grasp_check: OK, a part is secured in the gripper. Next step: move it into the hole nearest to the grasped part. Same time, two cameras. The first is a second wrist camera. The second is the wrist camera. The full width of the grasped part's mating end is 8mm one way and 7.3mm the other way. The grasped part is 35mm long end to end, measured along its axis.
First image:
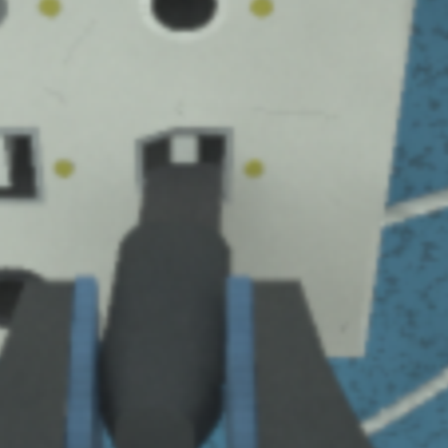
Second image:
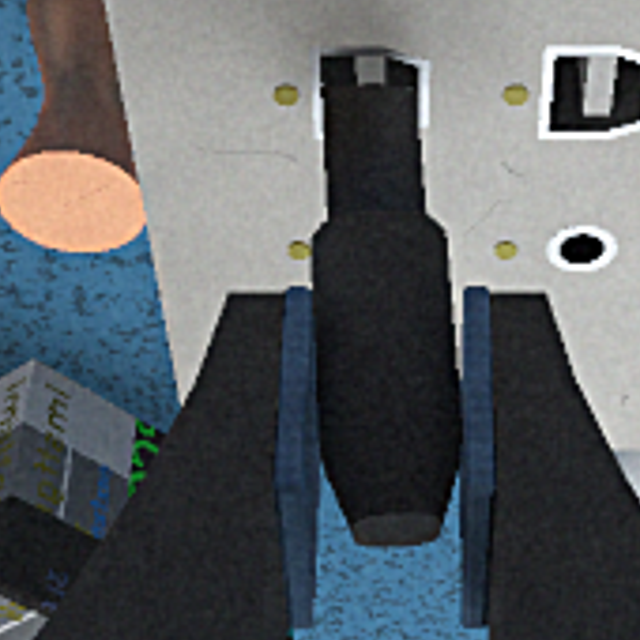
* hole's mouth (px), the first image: [184, 167]
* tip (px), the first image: [184, 197]
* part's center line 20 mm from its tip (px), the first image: [168, 325]
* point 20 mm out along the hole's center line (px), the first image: [183, 324]
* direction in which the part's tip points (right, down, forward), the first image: [0.07, -0.62, 0.78]
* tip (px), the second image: [369, 111]
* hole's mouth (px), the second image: [370, 93]
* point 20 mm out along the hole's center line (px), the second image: [366, 290]
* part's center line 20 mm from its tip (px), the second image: [384, 342]
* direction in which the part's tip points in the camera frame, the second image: [-0.07, -0.90, 0.42]
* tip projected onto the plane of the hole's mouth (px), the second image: [369, 83]
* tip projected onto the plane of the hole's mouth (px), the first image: [184, 175]
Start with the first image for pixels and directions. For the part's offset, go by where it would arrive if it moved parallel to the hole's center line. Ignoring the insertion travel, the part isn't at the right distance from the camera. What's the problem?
It's too far from the camera.
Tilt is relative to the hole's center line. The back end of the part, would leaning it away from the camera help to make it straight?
Yes
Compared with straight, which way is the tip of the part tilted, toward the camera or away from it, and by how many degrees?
Away from the camera, 11°
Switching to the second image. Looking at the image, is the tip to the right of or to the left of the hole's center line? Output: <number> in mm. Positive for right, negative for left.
0
